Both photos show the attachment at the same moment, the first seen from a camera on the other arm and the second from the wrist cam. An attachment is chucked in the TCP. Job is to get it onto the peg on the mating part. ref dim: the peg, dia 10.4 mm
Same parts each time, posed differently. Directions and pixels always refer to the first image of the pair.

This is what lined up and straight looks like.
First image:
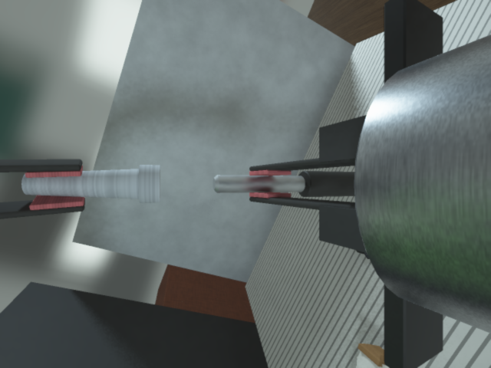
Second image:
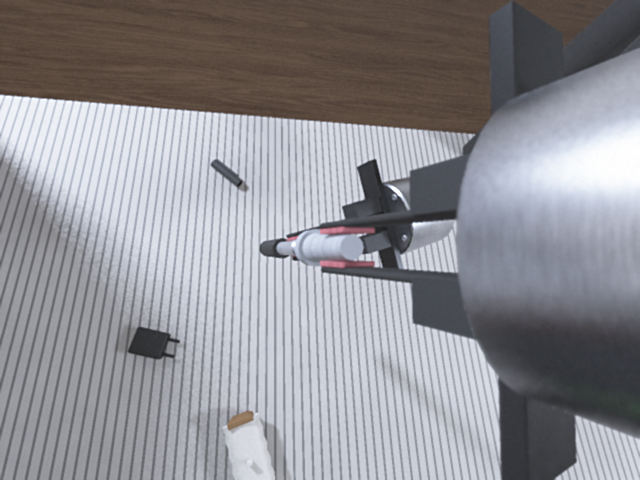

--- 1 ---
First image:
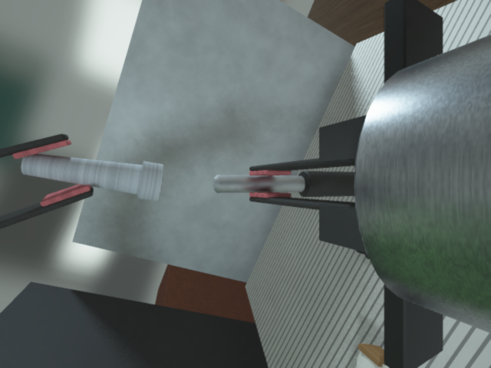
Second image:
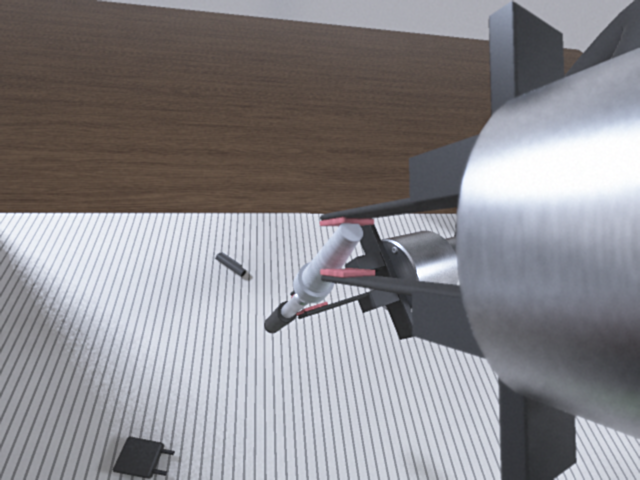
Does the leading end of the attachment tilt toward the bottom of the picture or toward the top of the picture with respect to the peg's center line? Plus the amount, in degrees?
8.4 deg down
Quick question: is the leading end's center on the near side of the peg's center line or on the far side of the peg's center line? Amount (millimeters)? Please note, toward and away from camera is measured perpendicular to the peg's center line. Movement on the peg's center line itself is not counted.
2.7 mm to the far side
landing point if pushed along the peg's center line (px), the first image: x=213, y=182

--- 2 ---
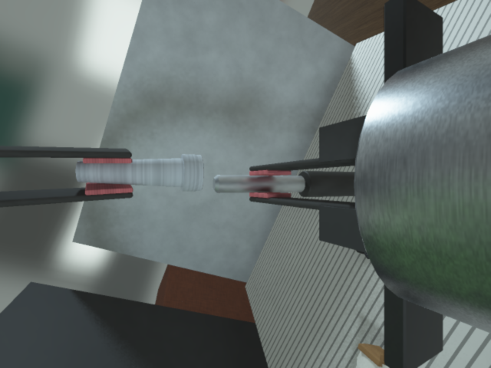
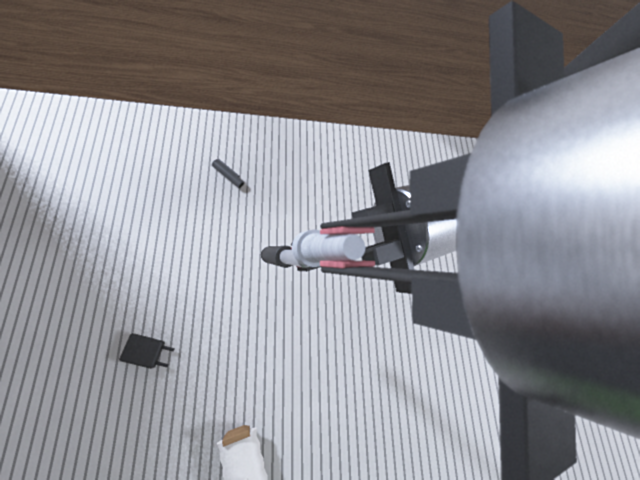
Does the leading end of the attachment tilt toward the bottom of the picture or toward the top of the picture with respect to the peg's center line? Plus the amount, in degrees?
0.2 deg up
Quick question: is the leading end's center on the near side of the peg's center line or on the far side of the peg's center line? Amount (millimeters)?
1.1 mm to the near side
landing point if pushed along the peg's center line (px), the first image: x=214, y=173

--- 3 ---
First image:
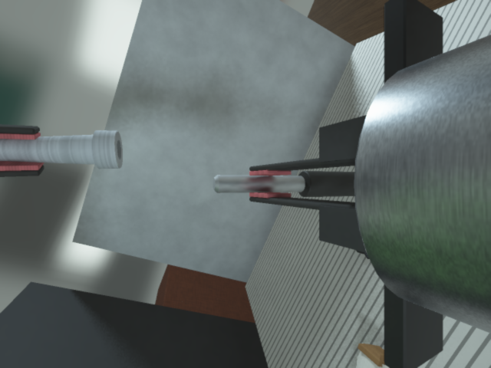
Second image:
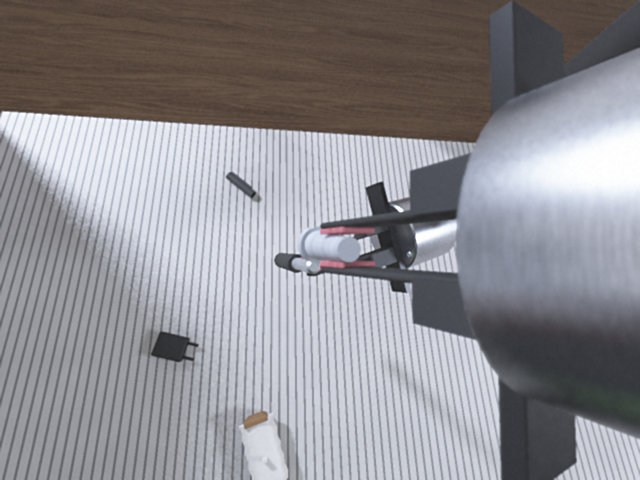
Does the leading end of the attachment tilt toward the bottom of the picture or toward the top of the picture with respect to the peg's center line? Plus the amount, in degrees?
2.4 deg up
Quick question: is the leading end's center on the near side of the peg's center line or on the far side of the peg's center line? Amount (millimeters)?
9.3 mm to the far side
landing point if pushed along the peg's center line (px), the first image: x=211, y=153

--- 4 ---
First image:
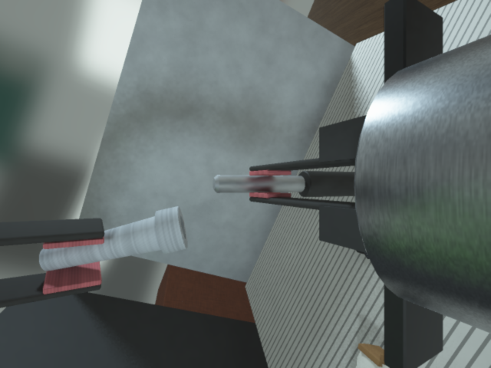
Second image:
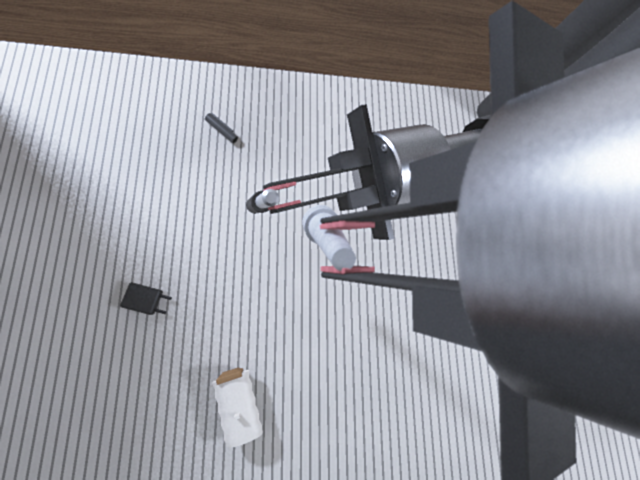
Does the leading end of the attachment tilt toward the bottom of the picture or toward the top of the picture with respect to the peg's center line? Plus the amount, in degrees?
11.3 deg up
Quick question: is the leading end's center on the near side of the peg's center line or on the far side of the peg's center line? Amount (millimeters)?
19.4 mm to the near side
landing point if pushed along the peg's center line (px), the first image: x=222, y=224

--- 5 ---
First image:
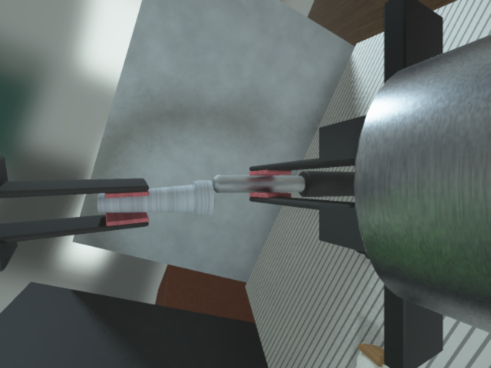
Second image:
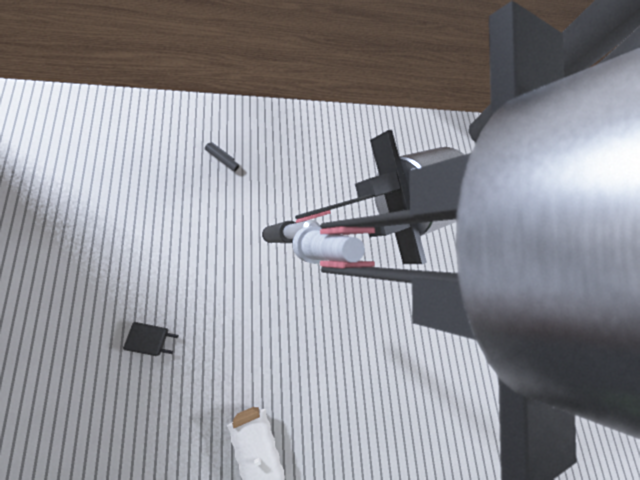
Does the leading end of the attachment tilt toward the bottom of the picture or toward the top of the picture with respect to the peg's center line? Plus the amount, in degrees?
1.9 deg up
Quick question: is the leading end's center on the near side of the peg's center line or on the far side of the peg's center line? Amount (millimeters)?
4.8 mm to the far side
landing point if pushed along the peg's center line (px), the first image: x=212, y=197
